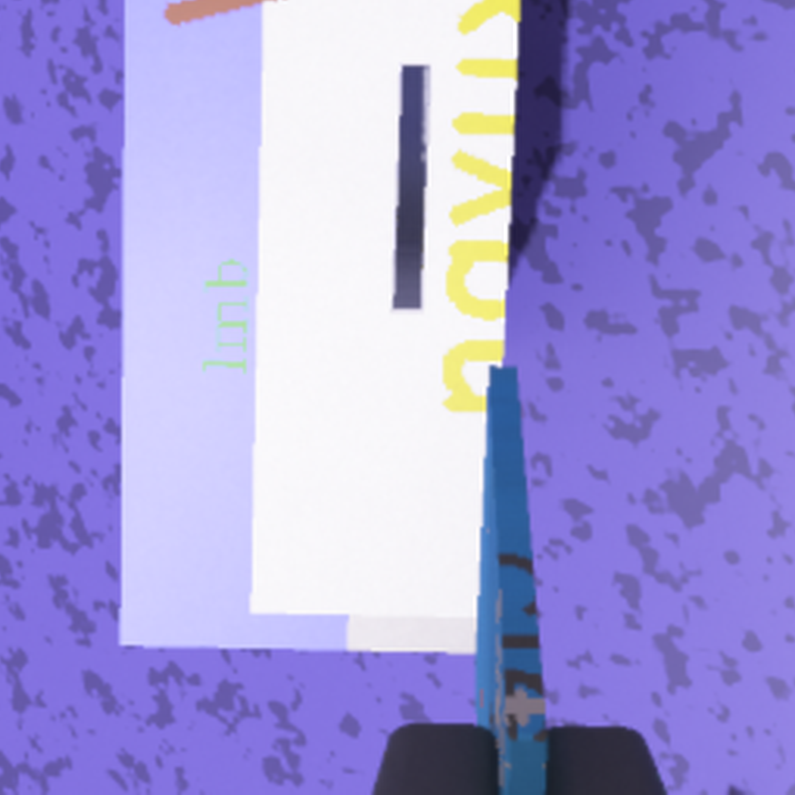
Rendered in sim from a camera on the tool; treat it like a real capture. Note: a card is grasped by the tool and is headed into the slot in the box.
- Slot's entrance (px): (411, 189)
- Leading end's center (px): (495, 514)
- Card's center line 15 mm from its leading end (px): (503, 678)
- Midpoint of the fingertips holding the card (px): (510, 789)
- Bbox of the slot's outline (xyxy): [393, 64, 431, 310]
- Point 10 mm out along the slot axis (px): (410, 245)
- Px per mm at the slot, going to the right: 10.6
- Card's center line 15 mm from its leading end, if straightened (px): (505, 680)
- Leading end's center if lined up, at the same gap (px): (405, 402)
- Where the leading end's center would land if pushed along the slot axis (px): (481, 277)
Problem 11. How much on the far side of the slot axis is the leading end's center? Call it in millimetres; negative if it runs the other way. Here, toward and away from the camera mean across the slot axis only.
9.1
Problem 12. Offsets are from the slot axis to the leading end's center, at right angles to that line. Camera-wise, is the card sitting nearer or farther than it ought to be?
farther
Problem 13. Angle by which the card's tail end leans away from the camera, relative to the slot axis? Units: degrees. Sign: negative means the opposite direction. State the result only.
0
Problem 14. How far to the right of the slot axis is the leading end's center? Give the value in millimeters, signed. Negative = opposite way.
6.5
